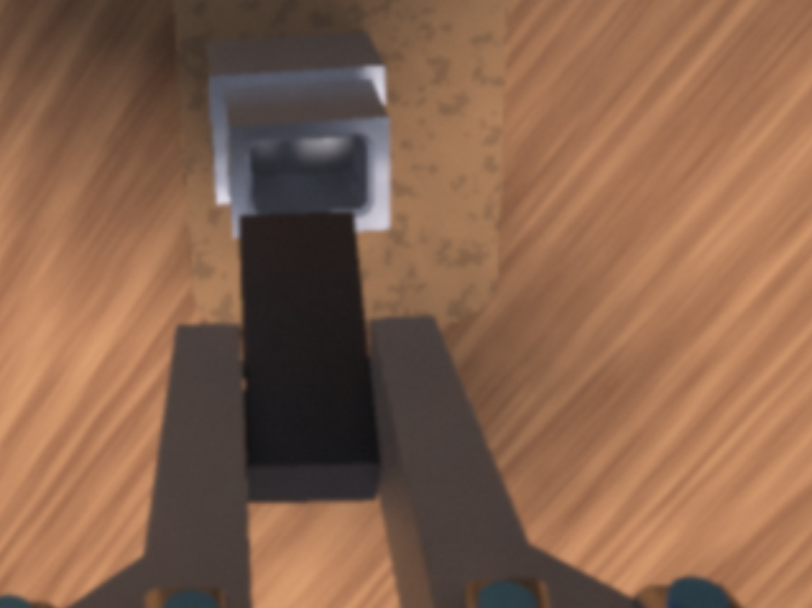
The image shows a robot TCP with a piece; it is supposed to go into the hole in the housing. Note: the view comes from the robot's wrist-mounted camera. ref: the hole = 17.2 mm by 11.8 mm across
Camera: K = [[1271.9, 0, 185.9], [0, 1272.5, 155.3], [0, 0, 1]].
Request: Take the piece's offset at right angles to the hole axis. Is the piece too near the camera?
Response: Yes
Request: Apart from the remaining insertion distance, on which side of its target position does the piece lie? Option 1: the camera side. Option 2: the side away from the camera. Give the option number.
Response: 1
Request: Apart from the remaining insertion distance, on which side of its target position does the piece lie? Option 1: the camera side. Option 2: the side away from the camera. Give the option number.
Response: 1
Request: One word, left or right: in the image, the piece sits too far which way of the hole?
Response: left
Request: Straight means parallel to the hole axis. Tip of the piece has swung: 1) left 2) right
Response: 2
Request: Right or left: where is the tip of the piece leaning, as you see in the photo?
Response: right
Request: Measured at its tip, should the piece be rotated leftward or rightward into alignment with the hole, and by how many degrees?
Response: Leftward, 7°
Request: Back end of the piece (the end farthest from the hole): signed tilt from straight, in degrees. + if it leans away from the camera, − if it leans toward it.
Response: 27°
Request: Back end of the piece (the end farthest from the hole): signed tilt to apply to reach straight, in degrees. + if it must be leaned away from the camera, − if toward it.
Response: -27°
